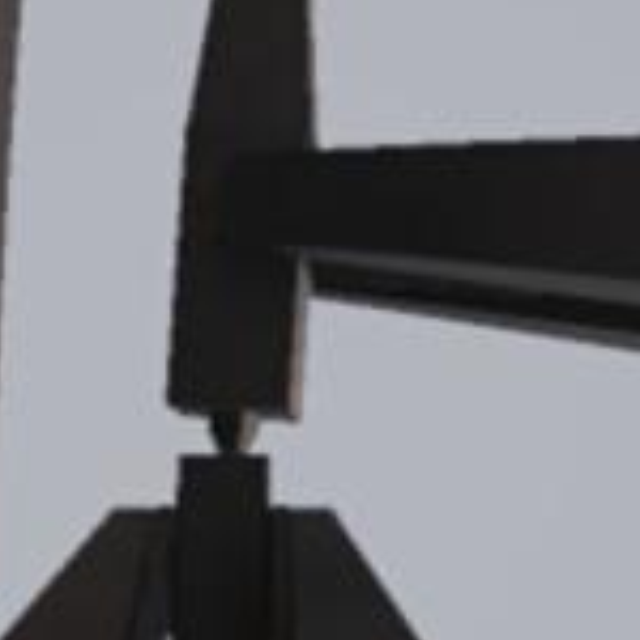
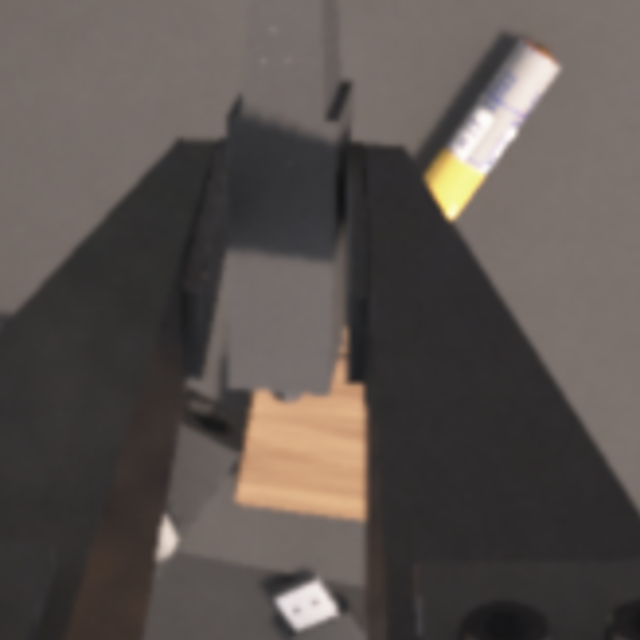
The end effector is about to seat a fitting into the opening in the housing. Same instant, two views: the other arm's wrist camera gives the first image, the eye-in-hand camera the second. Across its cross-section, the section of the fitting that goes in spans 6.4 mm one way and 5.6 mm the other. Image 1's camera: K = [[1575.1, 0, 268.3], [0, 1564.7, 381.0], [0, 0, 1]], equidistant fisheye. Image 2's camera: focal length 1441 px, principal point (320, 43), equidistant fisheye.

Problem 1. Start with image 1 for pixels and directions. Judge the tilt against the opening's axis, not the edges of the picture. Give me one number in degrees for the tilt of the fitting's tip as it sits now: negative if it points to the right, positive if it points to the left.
+3°

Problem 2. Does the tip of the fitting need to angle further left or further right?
Further right

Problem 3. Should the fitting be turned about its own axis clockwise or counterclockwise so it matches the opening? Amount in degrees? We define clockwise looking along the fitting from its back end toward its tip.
7 deg counterclockwise

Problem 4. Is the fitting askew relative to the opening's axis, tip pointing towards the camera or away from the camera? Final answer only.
Away

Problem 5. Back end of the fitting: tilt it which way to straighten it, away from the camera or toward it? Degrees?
Away from the camera, 30°

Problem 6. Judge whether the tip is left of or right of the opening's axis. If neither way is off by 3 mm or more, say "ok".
ok

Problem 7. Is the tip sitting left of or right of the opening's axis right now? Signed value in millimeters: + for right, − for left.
0.8

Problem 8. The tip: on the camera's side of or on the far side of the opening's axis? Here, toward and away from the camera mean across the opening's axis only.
Far side

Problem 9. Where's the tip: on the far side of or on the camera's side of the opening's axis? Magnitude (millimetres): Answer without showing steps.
6.7 mm to the far side
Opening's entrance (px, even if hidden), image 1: (224, 477)
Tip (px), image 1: (231, 453)
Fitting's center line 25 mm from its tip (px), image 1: (245, 255)
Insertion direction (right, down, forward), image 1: [0.00, 0.79, -0.61]
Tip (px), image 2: (287, 396)
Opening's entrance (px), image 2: (210, 418)
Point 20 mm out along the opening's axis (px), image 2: (288, 297)
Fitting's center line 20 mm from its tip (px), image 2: (289, 255)
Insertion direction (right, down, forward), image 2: [-0.51, 0.84, 0.19]
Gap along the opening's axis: 8.2 mm
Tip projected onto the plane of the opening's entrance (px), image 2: (255, 444)
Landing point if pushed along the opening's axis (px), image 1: (230, 509)
